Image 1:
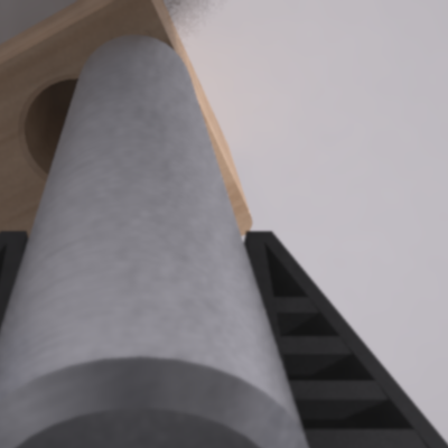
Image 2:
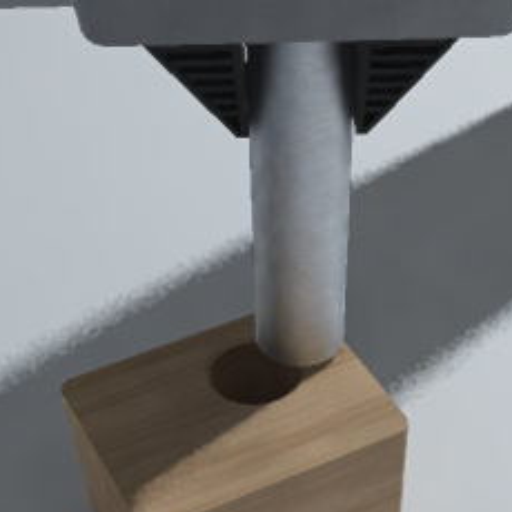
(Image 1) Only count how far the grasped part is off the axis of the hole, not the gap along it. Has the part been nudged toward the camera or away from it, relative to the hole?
Toward it
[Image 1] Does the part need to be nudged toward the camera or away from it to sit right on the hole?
Away from it
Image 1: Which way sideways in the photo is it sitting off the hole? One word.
right
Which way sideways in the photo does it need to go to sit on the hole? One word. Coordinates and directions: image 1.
left
